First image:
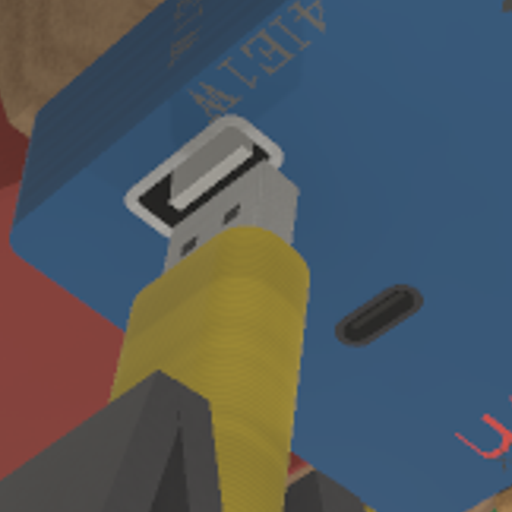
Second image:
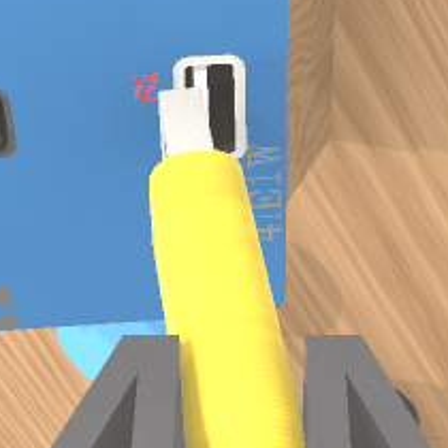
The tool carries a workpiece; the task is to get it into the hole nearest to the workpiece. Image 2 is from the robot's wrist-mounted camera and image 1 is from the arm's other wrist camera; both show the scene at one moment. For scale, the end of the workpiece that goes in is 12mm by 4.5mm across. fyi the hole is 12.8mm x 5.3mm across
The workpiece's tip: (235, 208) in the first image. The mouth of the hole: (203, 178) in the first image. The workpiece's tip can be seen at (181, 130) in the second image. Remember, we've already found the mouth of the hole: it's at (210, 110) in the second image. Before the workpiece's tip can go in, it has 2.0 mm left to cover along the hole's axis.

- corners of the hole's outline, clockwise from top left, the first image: (134, 200), (231, 122), (273, 156), (176, 231)
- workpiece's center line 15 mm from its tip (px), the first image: (216, 313)
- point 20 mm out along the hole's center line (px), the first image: (189, 331)
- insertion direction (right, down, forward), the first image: [0.06, -0.65, 0.76]
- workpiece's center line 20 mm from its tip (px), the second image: (207, 264)
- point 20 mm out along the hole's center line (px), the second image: (222, 242)
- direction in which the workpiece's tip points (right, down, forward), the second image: [-0.17, -0.68, 0.71]
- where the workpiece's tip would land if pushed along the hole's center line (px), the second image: (180, 118)
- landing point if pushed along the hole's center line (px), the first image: (236, 194)

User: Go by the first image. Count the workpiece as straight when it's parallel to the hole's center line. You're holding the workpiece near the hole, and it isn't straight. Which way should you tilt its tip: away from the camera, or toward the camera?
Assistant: toward

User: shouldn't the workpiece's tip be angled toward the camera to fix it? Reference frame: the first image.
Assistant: yes

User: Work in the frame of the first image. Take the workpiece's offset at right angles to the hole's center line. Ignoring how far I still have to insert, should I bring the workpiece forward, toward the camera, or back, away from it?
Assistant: I should bring it forward.

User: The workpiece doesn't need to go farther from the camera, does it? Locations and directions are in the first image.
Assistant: No, it doesn't.

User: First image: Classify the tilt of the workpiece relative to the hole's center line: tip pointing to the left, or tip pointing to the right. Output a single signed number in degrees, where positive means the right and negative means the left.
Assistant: 4

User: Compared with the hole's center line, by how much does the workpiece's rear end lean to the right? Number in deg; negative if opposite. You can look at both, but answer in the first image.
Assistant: -4

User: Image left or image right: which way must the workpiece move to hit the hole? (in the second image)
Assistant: Image right

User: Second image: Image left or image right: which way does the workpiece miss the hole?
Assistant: Image left

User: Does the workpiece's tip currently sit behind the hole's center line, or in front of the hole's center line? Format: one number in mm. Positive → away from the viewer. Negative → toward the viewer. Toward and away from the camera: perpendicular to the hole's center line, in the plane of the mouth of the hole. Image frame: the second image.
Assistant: 1

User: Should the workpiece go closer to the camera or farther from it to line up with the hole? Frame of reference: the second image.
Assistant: Closer
